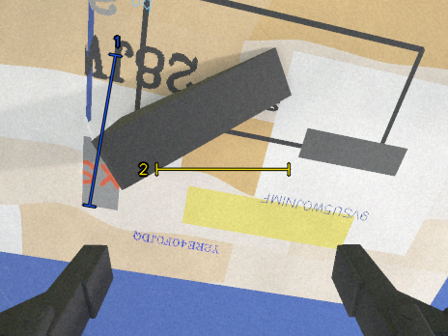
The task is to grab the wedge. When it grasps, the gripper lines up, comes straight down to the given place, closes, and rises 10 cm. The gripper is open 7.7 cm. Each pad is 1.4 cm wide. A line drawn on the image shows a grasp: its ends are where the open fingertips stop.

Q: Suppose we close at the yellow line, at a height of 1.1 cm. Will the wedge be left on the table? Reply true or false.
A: true
